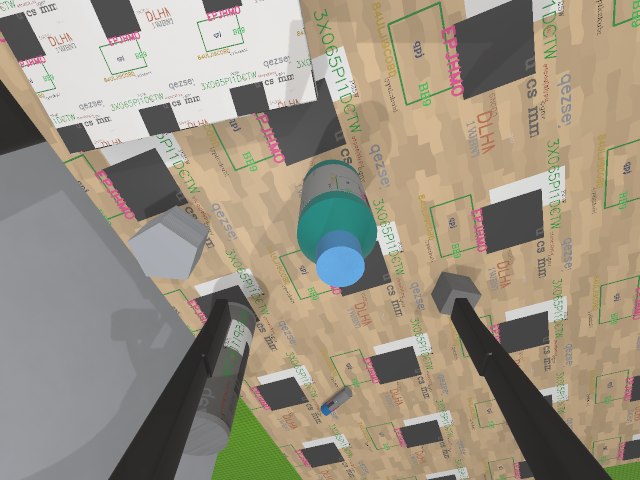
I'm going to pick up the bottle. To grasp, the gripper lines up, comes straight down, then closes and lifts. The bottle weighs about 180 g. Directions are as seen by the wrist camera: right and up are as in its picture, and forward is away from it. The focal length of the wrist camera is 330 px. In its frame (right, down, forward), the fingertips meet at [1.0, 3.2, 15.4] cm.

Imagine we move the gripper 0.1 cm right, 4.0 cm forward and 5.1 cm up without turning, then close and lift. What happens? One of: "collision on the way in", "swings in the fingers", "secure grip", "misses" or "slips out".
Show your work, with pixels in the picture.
Open fingertips: [249, 207] and [426, 207]
Their height above the table: 10.9 cm
Way in: clear.
Between the pads: nothing. They close 0.9 cm to the side of it.
Answer: misses
